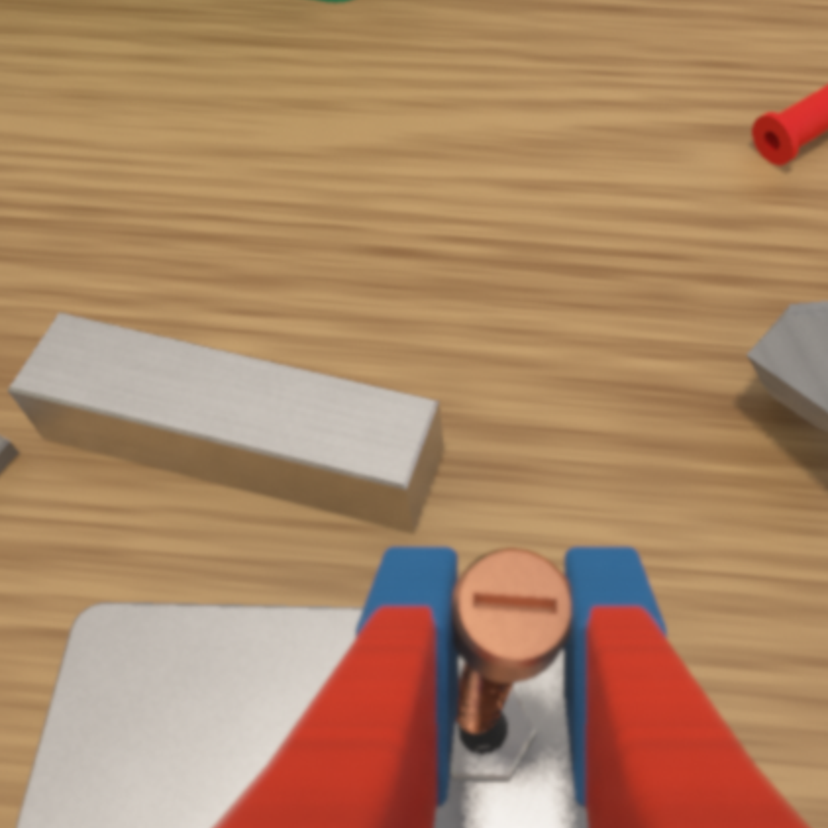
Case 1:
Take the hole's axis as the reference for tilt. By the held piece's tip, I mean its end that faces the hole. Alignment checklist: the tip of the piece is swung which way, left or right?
left
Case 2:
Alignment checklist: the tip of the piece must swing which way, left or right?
right
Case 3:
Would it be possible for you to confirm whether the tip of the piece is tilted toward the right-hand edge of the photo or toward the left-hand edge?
It is tilted toward the left-hand edge.
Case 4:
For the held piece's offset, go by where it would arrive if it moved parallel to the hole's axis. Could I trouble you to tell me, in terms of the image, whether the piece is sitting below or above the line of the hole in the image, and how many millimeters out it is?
Below, 0.7 mm
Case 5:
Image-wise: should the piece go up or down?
Up
